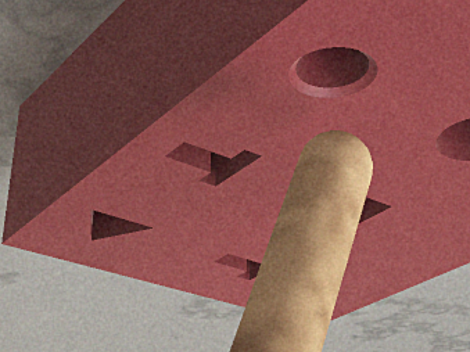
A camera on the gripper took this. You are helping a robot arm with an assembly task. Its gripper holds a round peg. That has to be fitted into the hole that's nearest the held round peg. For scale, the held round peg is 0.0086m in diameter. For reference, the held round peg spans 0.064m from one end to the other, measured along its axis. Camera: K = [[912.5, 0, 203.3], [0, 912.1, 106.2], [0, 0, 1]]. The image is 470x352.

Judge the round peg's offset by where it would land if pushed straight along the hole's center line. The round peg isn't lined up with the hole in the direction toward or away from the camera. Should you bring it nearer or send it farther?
Farther

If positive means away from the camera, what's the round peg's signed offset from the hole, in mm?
-2.9 mm

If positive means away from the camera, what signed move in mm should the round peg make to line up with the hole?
+2.9 mm

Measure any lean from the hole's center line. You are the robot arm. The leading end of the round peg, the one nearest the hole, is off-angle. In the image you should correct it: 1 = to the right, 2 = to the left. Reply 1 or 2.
2

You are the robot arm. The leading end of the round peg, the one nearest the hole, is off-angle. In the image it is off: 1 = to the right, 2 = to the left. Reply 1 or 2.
1

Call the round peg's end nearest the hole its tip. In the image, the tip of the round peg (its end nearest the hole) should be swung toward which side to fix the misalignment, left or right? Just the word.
left

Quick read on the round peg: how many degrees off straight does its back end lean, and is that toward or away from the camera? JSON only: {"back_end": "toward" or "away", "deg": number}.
{"back_end": "toward", "deg": 12.0}

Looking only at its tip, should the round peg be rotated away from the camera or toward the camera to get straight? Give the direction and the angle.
Toward the camera, 12.0°

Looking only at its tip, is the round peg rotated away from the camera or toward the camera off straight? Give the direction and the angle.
Away from the camera, 12.0°
